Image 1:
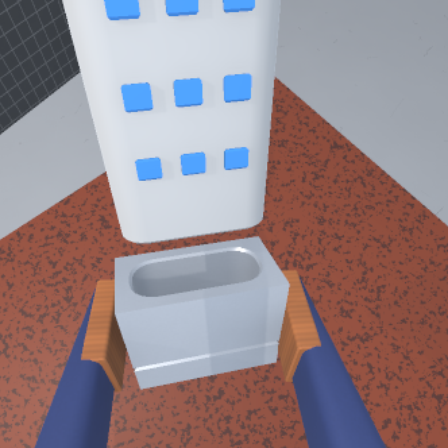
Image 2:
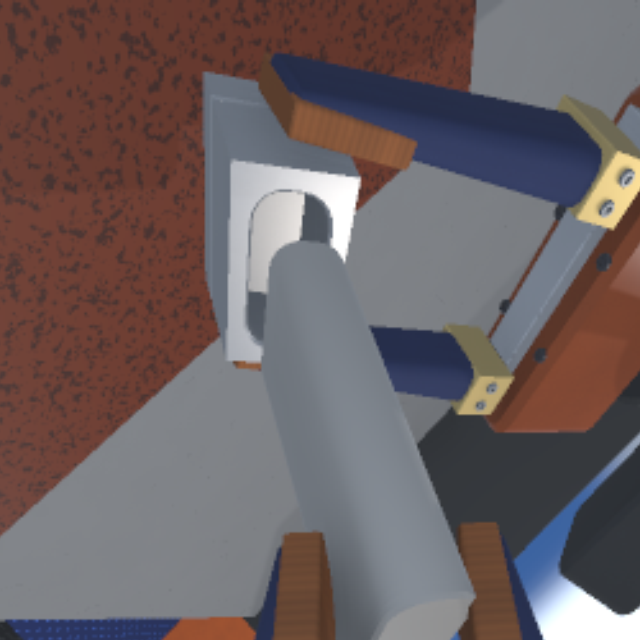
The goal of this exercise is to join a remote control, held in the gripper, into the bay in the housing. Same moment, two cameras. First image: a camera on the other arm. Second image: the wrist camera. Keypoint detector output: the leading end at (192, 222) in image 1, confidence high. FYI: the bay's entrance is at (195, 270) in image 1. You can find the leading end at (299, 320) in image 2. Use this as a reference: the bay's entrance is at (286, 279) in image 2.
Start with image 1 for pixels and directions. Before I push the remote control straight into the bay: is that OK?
Yes. It's lined up and straight, so push it straight in.
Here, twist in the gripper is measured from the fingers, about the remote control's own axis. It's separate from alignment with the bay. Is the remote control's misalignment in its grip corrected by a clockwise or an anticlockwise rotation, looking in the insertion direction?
Anticlockwise
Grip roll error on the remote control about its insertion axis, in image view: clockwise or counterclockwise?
clockwise
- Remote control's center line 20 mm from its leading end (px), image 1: (185, 137)
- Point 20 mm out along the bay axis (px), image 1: (190, 203)
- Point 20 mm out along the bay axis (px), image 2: (306, 337)
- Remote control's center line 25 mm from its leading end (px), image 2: (326, 401)
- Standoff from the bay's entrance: 14.7 mm
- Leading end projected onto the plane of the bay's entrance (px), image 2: (285, 278)
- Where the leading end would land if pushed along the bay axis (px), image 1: (196, 269)
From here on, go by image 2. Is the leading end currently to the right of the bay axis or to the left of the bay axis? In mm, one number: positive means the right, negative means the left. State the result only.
-0.2
